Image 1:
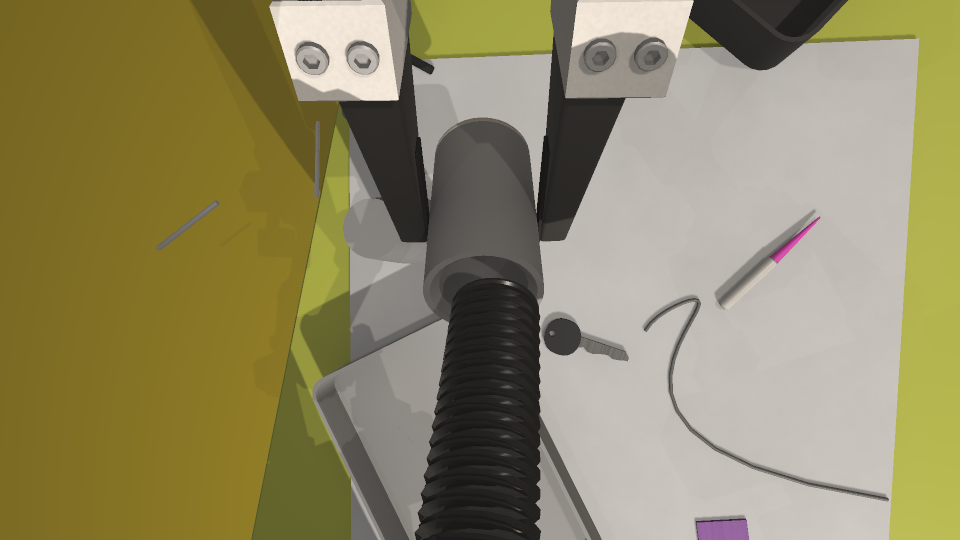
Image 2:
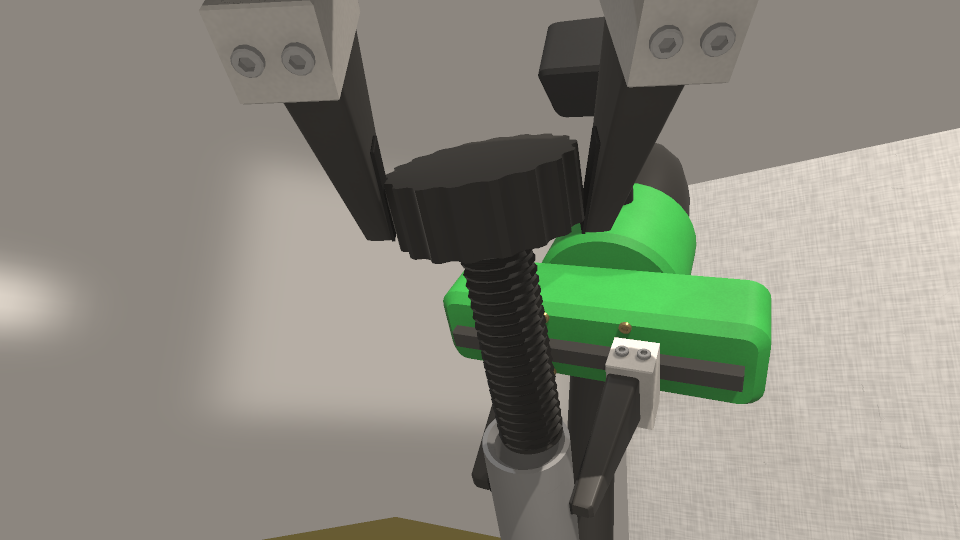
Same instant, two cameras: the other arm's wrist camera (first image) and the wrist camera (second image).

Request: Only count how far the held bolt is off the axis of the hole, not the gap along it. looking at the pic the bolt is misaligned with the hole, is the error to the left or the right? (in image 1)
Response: to the right
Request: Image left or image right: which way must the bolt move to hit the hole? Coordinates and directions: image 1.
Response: Image left
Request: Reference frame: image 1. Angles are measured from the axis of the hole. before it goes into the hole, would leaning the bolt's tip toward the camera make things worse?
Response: no
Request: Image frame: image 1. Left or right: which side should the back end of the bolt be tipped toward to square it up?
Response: Right
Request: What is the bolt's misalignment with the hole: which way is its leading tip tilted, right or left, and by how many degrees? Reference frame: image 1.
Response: Right, 5 degrees
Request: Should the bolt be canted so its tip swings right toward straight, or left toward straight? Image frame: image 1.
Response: Left
